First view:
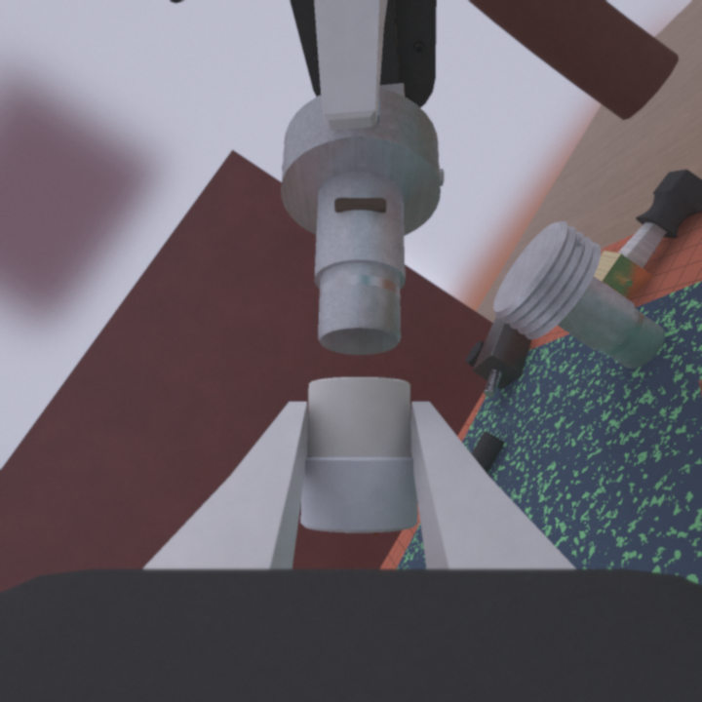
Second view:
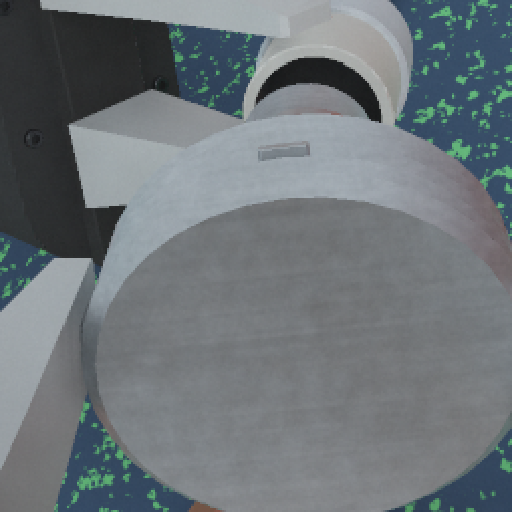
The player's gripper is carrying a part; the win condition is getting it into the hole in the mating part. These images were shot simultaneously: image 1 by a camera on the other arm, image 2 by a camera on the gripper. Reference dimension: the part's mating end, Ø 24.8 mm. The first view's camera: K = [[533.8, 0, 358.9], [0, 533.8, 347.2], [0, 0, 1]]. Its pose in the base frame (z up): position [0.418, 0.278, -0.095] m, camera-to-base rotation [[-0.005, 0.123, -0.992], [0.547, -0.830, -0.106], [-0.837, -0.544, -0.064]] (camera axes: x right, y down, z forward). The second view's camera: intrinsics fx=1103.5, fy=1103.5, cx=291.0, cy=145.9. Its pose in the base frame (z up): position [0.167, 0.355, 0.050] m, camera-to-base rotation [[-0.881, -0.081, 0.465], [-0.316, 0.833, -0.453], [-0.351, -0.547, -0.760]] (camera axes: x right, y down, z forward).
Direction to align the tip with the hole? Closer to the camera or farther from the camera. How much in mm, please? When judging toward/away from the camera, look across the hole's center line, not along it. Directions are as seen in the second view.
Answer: 0.0 mm

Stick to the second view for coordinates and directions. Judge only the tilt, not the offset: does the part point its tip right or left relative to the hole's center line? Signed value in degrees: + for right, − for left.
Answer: -8

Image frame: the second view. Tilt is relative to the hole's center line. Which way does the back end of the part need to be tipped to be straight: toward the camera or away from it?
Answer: The back end needs to be tipped away from the camera.

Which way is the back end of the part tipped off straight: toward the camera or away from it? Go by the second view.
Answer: The back end is tipped toward the camera.

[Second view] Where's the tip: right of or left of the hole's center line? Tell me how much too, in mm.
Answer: 0.0 mm

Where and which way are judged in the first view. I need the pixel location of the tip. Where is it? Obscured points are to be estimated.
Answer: (359, 342)

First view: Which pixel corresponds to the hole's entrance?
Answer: (359, 383)

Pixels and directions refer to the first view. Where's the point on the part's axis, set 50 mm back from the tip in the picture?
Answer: (360, 200)

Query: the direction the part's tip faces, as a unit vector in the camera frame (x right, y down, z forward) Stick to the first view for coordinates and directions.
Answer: [-0.01, 0.94, -0.33]

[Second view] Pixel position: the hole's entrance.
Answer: (317, 118)

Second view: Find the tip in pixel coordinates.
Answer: (307, 144)

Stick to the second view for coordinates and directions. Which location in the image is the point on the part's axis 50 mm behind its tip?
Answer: (308, 283)

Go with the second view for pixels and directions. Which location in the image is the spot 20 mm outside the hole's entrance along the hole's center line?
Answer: (301, 161)

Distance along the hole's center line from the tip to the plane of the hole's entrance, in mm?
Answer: 12.6 mm

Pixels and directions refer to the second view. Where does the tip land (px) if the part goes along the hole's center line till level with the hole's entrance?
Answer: (317, 118)

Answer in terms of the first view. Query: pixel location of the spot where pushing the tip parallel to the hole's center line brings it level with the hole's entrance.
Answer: (359, 383)

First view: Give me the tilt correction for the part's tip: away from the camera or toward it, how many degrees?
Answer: Away from the camera, 8°
